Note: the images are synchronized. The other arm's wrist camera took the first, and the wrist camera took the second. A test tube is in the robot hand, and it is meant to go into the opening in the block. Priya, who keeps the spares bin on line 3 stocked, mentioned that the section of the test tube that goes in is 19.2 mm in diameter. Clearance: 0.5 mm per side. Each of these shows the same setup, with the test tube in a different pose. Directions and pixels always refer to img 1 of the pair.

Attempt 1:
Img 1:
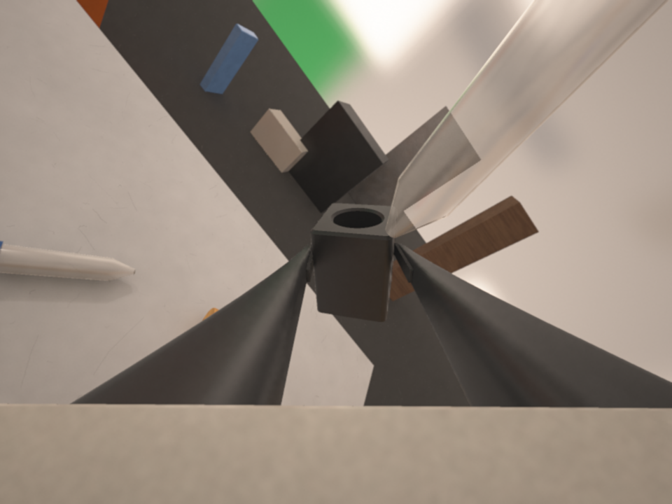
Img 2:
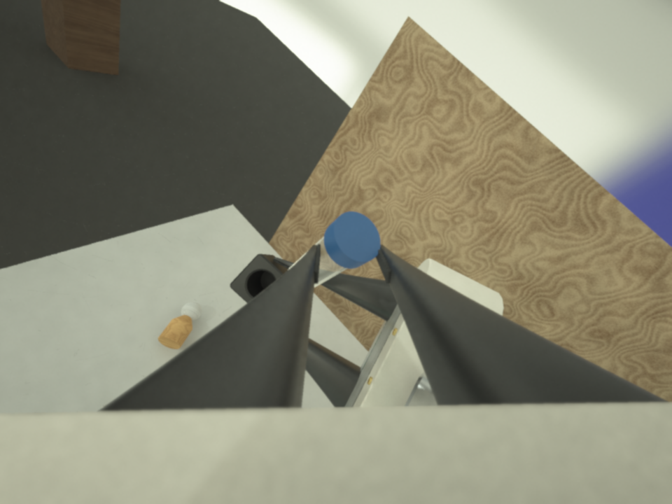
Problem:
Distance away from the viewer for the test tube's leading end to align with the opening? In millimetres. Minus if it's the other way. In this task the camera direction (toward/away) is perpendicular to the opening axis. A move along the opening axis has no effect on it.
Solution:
+17
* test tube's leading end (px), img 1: (391, 232)
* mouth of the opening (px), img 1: (357, 217)

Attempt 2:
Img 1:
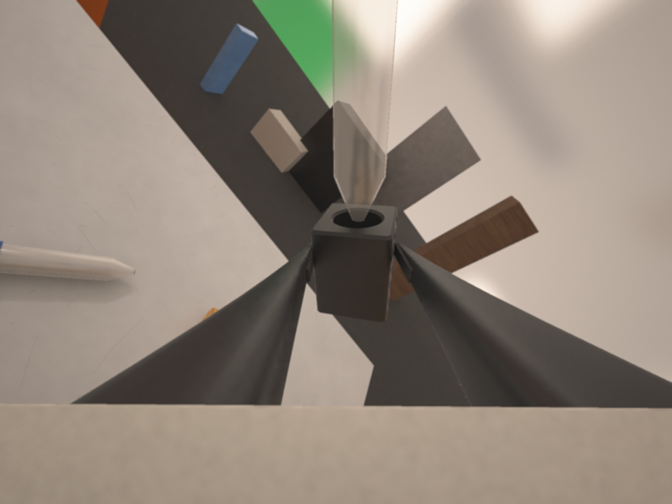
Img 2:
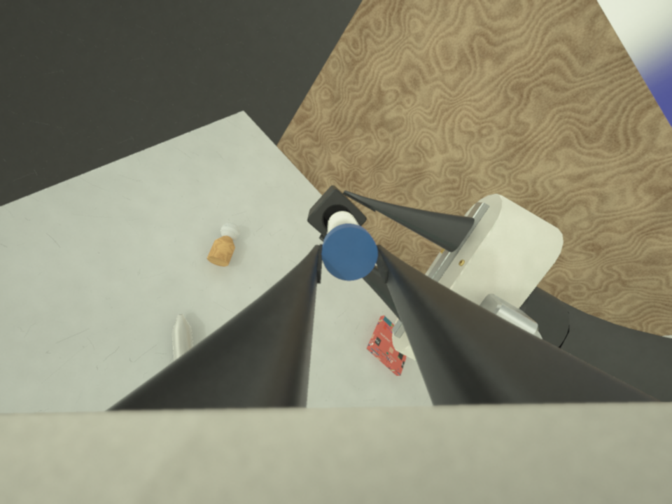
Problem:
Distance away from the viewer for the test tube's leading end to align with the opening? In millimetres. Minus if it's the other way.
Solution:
+3
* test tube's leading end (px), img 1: (358, 219)
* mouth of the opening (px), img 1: (357, 217)

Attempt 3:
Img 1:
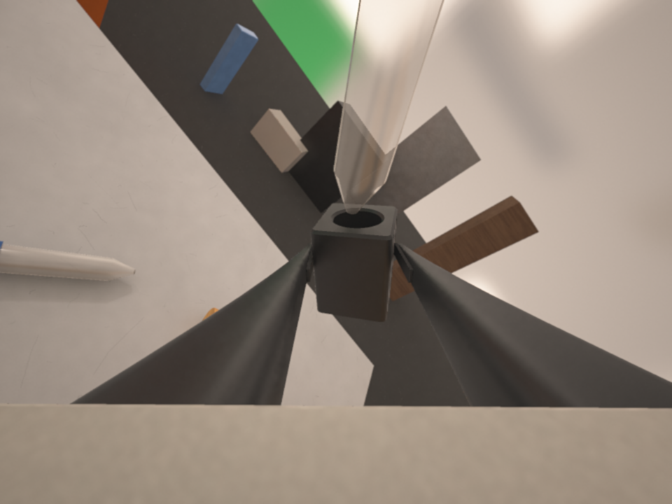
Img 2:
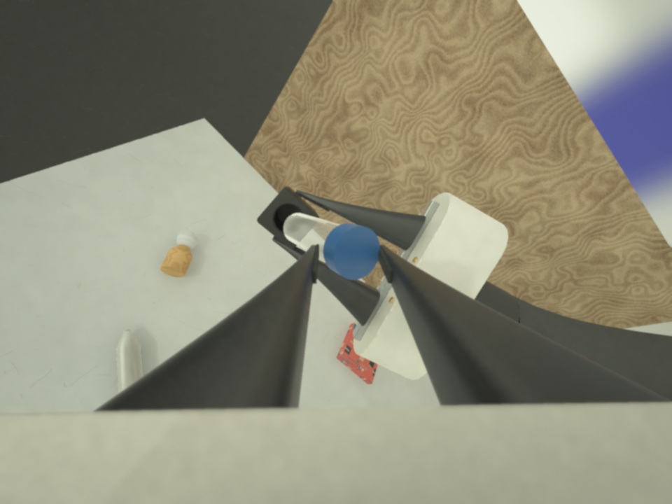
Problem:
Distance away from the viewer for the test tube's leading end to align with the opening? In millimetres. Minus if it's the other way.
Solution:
+2
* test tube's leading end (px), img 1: (351, 210)
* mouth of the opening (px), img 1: (357, 217)
